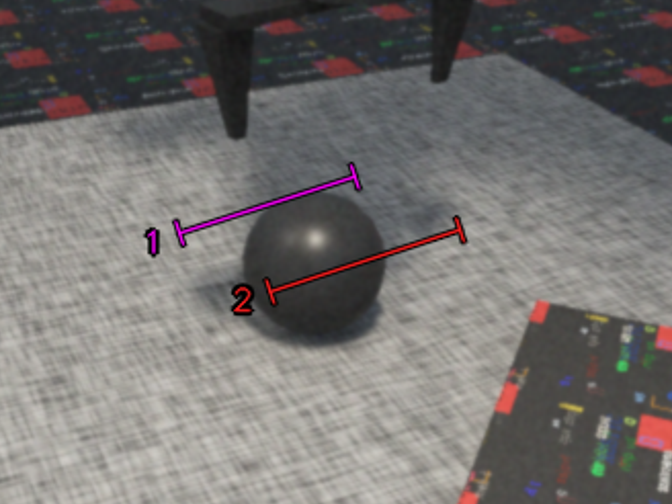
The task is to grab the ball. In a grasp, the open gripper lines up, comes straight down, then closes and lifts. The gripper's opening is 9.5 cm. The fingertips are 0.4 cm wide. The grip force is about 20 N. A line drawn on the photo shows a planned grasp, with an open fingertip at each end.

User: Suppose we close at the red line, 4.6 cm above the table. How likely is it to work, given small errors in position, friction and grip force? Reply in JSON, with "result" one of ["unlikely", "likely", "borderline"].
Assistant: {"result": "unlikely"}
